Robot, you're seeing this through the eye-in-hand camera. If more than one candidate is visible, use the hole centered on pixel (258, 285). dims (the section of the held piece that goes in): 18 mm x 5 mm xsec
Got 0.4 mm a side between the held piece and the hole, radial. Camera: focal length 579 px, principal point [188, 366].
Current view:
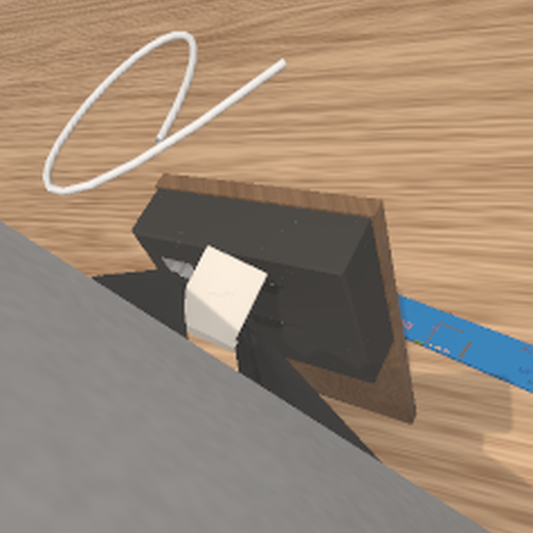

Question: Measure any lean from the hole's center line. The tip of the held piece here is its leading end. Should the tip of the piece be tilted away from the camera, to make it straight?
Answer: Yes

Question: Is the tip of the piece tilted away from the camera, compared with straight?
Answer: No

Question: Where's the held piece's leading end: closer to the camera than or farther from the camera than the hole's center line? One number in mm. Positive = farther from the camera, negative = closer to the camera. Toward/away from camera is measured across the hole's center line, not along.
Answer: -13

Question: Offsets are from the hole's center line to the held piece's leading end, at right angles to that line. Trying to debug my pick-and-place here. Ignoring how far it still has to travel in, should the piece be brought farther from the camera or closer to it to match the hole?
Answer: Farther

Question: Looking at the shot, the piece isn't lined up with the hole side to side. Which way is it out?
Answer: Left

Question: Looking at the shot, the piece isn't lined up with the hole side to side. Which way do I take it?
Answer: Right

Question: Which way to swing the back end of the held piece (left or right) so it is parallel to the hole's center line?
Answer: Left

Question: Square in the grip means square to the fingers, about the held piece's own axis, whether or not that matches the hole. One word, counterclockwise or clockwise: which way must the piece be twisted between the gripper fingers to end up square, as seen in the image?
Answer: clockwise

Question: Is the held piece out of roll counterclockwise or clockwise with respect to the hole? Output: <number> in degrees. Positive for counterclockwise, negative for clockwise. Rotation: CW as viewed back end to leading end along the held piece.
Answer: -30.4

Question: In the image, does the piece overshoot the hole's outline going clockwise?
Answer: Yes.
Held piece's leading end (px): [236, 262]
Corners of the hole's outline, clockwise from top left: [228, 273], [283, 285], [288, 297], [234, 284]
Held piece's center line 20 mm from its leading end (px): [204, 325]
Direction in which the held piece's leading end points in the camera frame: [0.44, -0.88, 0.20]
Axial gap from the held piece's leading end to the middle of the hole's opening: 4 mm
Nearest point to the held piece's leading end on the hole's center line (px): [252, 295]
